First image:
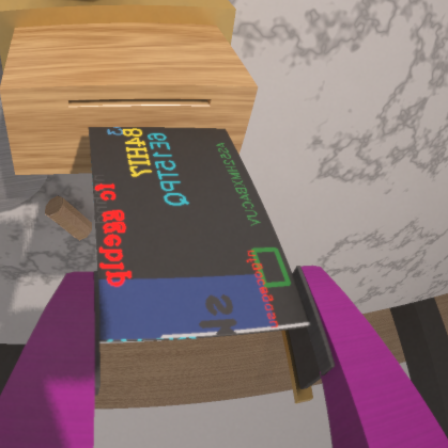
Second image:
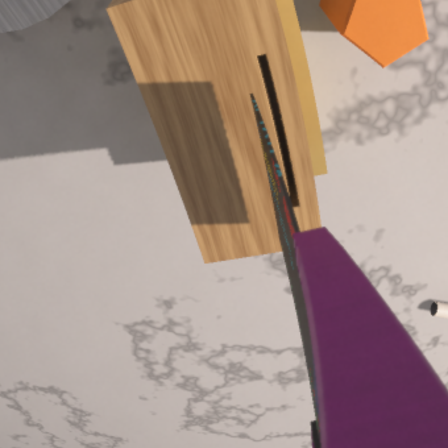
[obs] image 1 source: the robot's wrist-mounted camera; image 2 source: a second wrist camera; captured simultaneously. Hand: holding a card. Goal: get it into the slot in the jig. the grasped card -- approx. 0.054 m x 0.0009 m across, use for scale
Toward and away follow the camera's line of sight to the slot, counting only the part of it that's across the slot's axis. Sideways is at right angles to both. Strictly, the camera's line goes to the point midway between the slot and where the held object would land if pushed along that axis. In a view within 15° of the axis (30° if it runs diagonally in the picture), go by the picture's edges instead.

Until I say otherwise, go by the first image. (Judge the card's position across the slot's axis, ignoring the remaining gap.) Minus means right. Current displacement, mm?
-4 mm

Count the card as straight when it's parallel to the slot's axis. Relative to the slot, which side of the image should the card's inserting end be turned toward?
Right

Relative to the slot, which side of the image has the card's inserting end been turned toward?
Left

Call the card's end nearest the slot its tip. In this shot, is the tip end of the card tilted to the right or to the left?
It's tilted to the left.

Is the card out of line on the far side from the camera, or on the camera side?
On the far side from the camera, 8 mm.

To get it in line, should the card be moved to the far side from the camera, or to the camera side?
To the camera side, 8 mm.

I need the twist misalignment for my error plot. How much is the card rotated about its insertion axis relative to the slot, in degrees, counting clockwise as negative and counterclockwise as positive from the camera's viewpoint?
-2°

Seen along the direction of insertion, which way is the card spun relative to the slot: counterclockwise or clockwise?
It's spun clockwise.

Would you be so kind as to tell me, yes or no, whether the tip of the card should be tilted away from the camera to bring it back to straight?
No

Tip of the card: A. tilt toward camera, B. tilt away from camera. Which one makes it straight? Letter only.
A

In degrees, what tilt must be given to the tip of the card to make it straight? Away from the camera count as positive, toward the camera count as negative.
-5°
